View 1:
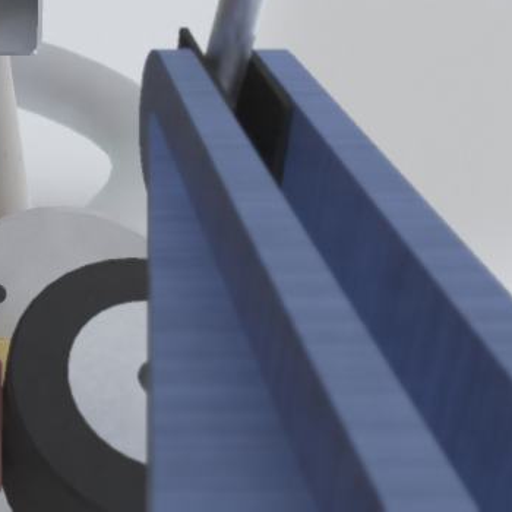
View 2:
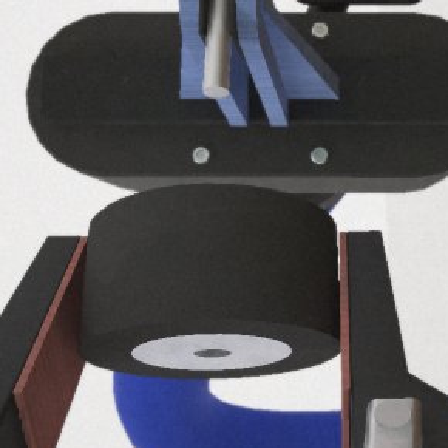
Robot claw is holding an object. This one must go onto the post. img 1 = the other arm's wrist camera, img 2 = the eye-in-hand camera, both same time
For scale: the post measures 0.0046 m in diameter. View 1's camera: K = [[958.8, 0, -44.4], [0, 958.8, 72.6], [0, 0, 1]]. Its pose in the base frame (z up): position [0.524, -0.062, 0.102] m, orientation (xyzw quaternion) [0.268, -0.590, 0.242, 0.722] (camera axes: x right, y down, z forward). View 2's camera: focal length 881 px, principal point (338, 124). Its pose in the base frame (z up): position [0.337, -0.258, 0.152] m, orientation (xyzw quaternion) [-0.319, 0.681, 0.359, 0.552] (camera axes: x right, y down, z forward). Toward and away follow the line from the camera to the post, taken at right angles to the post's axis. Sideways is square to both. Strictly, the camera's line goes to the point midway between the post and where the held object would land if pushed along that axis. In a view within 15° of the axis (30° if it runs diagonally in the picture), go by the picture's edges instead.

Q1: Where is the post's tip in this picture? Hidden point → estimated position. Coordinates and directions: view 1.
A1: (179, 228)
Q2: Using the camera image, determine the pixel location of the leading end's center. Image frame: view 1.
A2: (159, 378)
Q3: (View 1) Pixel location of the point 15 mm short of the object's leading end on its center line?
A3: (140, 432)
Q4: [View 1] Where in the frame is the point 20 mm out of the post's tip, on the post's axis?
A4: (154, 316)
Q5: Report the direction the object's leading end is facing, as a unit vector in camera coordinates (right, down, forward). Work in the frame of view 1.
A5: [0.04, -0.74, -0.67]
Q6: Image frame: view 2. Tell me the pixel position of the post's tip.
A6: (215, 92)
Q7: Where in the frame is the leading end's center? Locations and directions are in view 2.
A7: (215, 229)
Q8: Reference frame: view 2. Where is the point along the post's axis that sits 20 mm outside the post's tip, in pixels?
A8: (209, 195)
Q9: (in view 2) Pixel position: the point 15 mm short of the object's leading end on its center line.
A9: (213, 315)
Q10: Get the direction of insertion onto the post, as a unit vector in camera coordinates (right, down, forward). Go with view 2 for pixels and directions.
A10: [-0.01, -0.88, 0.47]
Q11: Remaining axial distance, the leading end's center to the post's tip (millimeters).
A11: 22.9 mm
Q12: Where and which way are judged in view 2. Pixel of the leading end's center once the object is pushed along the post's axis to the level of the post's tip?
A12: (221, 114)
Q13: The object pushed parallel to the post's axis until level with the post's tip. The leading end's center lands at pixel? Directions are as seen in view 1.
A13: (189, 281)
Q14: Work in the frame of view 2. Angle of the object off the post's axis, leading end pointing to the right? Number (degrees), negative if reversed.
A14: -1.8
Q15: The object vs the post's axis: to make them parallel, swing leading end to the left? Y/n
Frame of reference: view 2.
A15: no
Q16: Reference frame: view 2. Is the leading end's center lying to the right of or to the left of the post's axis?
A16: right
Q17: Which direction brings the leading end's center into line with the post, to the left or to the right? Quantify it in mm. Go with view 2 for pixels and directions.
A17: 1.3 mm left
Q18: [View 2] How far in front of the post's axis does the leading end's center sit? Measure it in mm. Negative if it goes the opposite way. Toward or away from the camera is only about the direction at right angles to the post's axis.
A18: -8.0
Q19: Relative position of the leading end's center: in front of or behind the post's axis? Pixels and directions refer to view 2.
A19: behind
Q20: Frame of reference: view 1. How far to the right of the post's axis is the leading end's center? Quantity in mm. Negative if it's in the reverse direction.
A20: 3.0
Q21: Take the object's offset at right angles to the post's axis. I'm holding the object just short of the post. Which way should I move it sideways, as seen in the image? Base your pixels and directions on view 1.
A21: Left.
